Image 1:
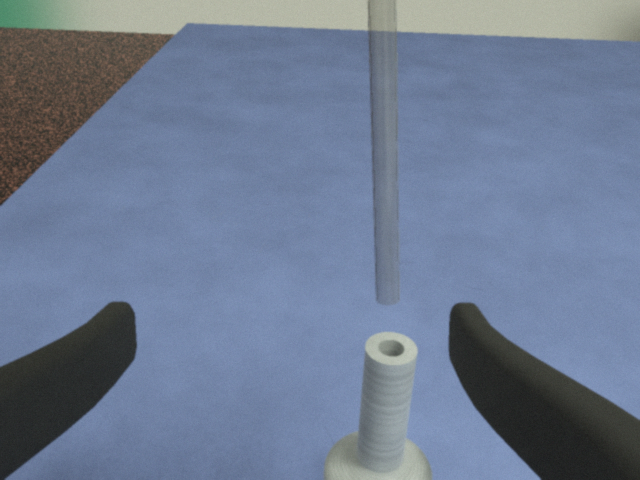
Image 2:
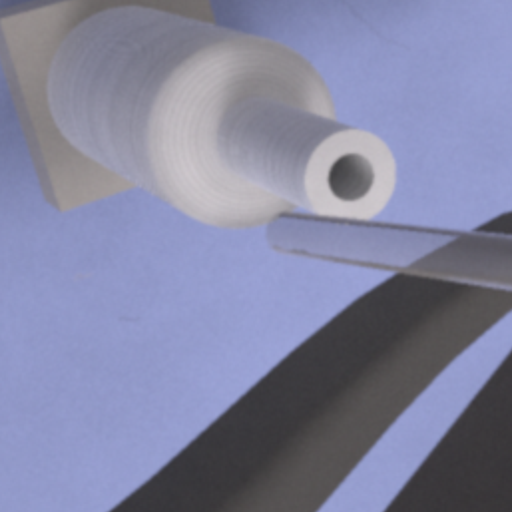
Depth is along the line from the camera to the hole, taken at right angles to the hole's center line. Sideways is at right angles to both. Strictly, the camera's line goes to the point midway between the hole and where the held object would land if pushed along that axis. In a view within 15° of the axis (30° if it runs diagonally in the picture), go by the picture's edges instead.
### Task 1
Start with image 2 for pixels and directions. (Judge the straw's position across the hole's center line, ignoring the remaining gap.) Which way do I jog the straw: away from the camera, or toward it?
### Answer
away
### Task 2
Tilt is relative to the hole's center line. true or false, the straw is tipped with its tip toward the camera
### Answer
true
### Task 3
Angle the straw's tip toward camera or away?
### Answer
away
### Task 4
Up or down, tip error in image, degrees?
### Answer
Down 8.7°
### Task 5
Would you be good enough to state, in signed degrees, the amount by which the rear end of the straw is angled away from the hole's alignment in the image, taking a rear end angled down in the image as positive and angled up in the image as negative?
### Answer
-8.7°
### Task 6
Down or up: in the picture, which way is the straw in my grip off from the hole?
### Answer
down
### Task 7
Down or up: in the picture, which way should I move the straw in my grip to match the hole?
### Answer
up
